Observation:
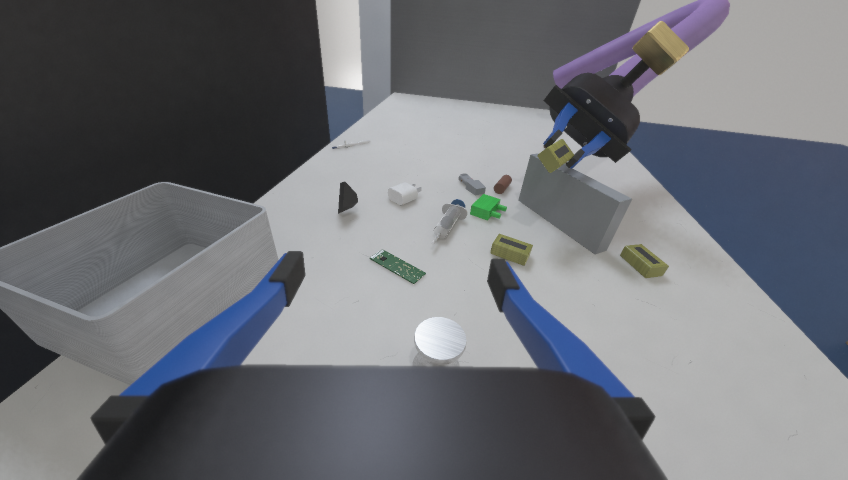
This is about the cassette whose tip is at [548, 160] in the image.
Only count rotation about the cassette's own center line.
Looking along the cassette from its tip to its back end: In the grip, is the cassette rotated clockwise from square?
yes
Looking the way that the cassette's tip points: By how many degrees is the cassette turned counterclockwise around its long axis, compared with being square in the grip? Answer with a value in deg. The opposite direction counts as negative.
10
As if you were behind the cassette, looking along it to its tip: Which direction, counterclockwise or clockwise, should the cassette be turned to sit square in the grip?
clockwise
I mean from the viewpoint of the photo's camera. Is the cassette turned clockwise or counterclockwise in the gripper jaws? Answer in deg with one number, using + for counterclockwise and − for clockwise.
-10
